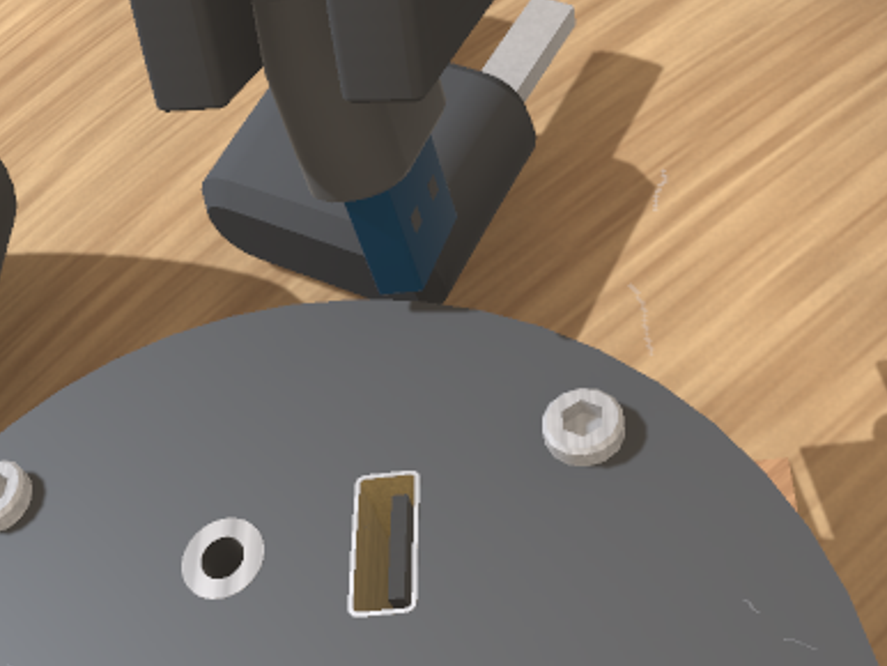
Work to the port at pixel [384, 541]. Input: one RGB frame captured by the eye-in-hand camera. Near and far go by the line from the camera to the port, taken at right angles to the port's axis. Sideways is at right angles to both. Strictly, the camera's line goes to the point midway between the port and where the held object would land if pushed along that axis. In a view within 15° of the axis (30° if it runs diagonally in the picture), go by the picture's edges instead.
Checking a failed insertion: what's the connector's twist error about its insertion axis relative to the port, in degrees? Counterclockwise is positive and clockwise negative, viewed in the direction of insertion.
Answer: -11°
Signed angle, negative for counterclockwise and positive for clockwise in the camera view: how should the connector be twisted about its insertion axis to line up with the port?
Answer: -11°
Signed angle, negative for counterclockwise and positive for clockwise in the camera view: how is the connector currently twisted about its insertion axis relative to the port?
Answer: 11°
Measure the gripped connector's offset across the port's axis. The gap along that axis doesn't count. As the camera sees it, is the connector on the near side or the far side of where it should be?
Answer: the far side
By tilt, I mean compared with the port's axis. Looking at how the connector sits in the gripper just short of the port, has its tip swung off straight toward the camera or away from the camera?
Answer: Its tip has swung 12° toward the camera.
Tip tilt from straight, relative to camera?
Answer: 12° toward the camera.
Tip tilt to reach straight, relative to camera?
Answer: 12° away from the camera.
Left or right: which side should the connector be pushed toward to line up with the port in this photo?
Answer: left
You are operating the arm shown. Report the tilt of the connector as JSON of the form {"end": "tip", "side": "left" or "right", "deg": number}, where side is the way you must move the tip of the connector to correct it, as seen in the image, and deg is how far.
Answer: {"end": "tip", "side": "left", "deg": 3}
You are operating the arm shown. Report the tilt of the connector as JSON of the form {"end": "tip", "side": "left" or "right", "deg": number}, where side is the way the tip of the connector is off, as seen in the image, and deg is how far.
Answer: {"end": "tip", "side": "right", "deg": 3}
